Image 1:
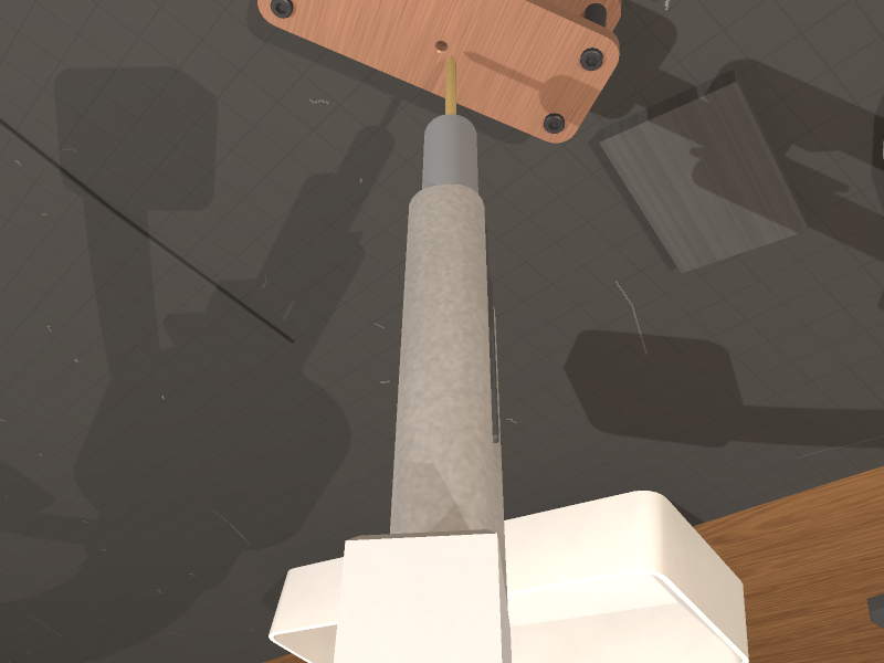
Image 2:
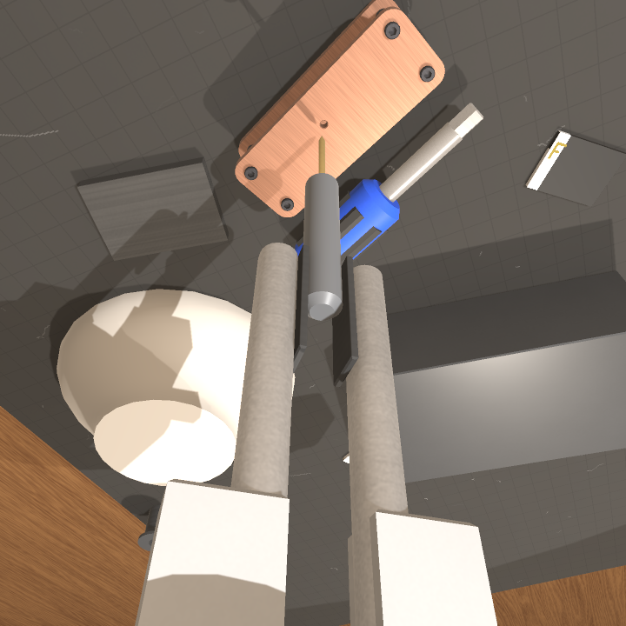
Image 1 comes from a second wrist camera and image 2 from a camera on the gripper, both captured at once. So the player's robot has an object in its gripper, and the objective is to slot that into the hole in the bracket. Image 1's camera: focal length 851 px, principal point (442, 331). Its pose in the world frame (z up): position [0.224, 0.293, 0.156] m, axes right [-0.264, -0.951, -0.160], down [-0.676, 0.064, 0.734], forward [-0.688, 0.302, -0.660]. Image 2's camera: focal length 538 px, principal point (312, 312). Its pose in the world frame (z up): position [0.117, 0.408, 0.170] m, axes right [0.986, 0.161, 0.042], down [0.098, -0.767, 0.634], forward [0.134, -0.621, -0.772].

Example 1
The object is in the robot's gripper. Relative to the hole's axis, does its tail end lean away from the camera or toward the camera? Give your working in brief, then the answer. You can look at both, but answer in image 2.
Tip at (321, 136)
50 mm back along its center line: (321, 231)
If it were straight, that would be at (332, 208)
The difference has a component of 21.4 px away from the camera
At about 3.3 px/mm, that's 21.4 / 3.3 = 6.5 mm
Its tail end leans asin(6.5 / 50) = 7° that way, so its tip points toward the camera
Answer: Away

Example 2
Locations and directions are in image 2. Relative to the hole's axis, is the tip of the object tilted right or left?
Right

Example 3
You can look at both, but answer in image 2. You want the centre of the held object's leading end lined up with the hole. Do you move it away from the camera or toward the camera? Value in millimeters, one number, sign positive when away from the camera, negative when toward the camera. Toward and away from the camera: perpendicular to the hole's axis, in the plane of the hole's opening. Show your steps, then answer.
Image 2: tip at (321, 136), hole at (323, 124)
Image 1: tip at (451, 55), hole at (441, 46)
Let g be the gap along the axis, d the offset away from image 2's camera, and s the offset to the right in image 2
s ≈ -1.3 mm
In image 2 it looks 3.6 mm out along the axis: 0.35 g + 0.94 d + 0.01 s = 3.6
In image 1 it looks 1.1 mm out along the axis: 0.51 g - 0.65 d - 0.56 s = 1.1
Solving: g = 3.8 mm, d = 2.4 mm
Answer: -2.4
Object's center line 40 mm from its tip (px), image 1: (450, 170)
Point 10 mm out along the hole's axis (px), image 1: (433, 71)
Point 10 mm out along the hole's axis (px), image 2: (325, 135)
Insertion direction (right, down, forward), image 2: [-0.04, -0.63, 0.77]
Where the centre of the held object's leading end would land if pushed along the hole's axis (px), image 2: (321, 132)
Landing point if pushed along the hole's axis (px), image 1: (453, 46)
